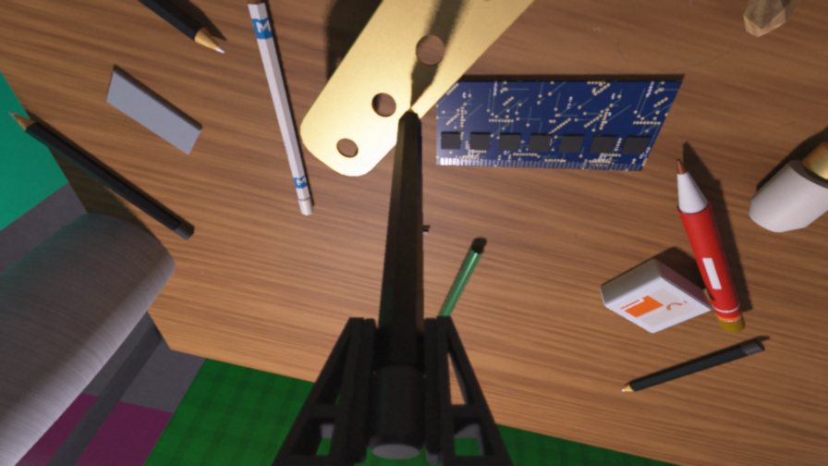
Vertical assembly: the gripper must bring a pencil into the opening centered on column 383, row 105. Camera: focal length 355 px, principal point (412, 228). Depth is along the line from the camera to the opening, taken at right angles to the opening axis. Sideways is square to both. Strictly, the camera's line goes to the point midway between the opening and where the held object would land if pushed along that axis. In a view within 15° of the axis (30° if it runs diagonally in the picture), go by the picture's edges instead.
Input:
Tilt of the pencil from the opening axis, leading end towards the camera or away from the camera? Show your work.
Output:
Leading end at (410, 108)
50 mm back along its center line: (407, 187)
If it were straight, that would be at (384, 190)
The difference has a component of 10.0 px towards the camera
At about 2.91 px/mm, that's 10.0 / 2.91 = 3.4 mm
Its rear end leans asin(3.4 / 50) = 4° that way, so its leading end points away from the camera
Answer: away
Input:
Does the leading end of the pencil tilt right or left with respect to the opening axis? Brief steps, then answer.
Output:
Leading end at (410, 108)
50 mm back along its center line: (407, 187)
If it were straight, that would be at (384, 190)
The difference has a component of 20.0 px right
At about 3.72 px/mm, that's 20.0 / 3.72 = 5.4 mm
Its rear end leans asin(5.4 / 50) = 6° that way, so its leading end points left
Answer: left
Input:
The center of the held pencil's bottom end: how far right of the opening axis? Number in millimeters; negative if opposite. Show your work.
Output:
Leading end at (410, 108), opening at (383, 105)
Gap along the axis ≈ 0.2 mm
Pushed straight in, it lands at (410, 108)
Its miss has a component of 25.9 px right
Scale that way ≈ 2.72 px/mm
Offset = 25.9 / 2.72 = 9.5 mm
Answer: 9.5
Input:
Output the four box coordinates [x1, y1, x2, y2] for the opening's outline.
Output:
[371, 92, 396, 117]
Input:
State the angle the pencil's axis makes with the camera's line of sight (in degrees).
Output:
24
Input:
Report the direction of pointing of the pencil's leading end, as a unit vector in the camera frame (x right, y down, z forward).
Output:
[0.01, -0.67, 0.74]
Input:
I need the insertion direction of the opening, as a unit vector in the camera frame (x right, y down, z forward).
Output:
[0.14, -0.69, 0.71]
